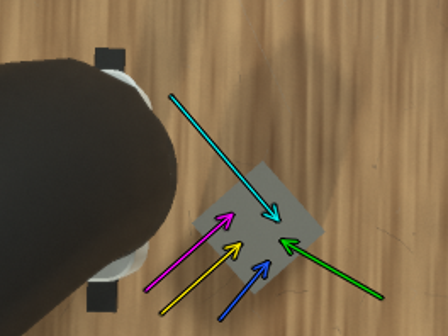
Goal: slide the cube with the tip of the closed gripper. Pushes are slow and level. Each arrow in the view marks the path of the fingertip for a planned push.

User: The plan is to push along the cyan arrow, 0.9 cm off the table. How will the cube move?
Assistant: It slides, and turns clockwise by about 45° (seen from above).
